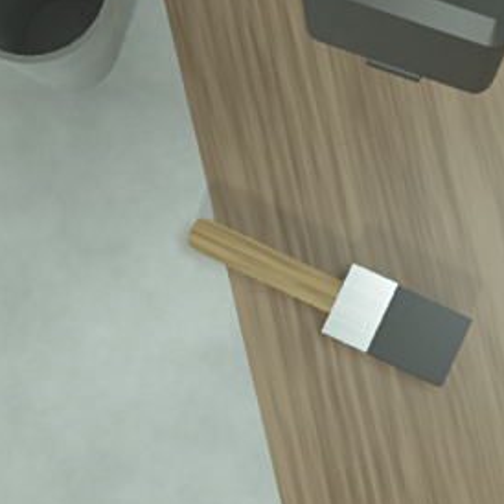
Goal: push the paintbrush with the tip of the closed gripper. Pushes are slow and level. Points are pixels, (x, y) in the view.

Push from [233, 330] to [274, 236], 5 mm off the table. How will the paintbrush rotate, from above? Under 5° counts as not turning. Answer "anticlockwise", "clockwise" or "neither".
clockwise
